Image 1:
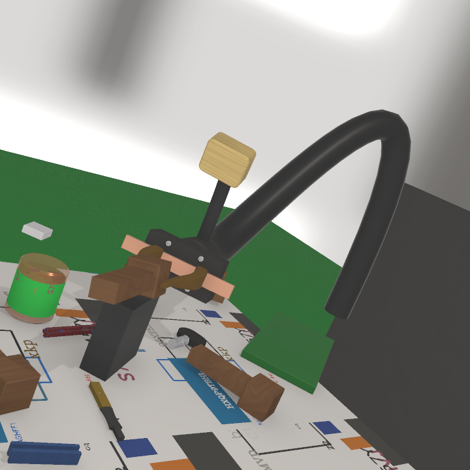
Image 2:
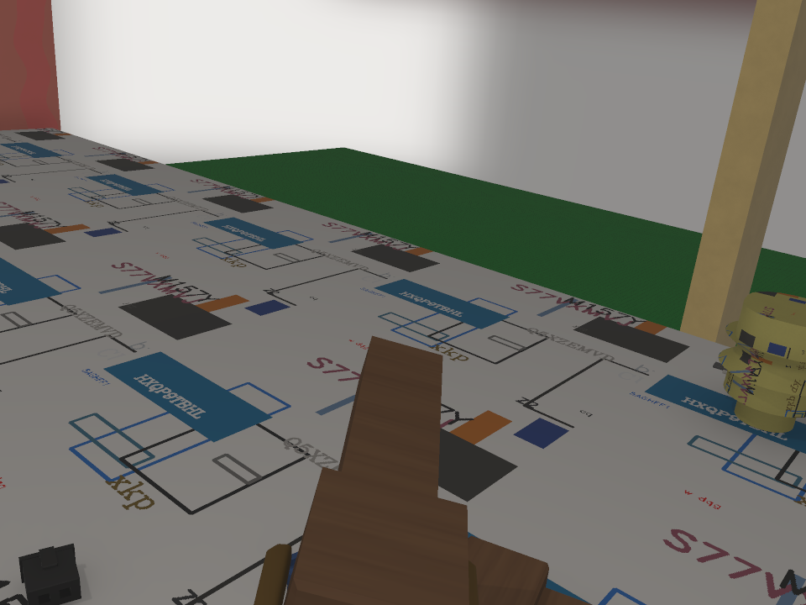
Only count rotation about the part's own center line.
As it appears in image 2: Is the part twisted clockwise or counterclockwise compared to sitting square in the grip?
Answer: clockwise
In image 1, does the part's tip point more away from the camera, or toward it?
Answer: toward
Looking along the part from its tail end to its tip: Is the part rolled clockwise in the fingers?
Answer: yes
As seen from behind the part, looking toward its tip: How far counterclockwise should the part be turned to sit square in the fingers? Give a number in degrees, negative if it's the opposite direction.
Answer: 11.1
